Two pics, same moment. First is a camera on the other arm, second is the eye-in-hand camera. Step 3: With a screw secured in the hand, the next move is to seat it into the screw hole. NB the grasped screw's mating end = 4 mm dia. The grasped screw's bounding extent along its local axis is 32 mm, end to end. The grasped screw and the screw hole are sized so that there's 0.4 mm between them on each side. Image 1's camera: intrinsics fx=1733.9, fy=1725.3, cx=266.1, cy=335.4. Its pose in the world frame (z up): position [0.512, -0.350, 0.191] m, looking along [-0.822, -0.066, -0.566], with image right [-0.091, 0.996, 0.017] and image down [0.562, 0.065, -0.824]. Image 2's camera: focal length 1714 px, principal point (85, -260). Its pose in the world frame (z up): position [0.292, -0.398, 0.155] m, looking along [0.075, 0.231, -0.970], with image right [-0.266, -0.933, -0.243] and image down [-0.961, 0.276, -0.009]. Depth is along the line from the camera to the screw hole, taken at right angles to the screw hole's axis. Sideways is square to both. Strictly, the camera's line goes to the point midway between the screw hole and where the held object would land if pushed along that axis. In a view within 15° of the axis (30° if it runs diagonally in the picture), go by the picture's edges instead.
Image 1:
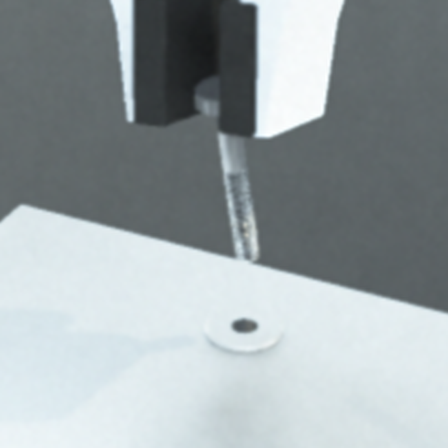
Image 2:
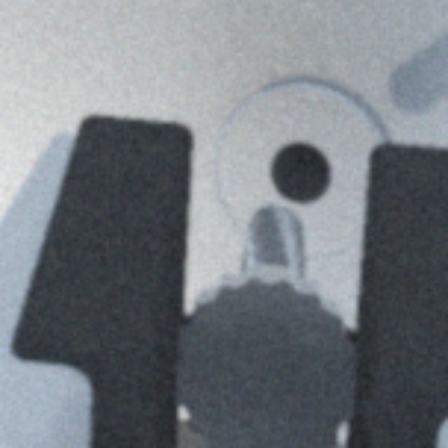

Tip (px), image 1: (247, 256)
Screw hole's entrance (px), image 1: (244, 325)
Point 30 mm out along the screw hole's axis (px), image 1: (246, 174)
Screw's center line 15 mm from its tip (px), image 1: (236, 179)
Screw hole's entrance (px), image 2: (300, 172)
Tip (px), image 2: (275, 231)
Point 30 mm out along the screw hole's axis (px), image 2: (239, 291)
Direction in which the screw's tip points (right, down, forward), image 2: [0.13, 0.06, 0.99]
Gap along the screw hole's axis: 13.7 mm
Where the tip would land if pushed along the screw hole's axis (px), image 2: (299, 183)
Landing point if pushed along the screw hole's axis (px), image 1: (246, 323)
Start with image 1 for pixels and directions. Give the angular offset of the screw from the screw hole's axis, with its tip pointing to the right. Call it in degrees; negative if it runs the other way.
7.4
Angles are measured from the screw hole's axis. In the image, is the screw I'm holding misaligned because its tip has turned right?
Yes
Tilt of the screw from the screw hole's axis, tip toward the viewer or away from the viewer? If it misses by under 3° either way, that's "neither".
neither
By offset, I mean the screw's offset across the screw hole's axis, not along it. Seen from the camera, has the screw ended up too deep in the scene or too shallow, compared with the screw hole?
Too deep
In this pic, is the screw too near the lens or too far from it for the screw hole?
Too far
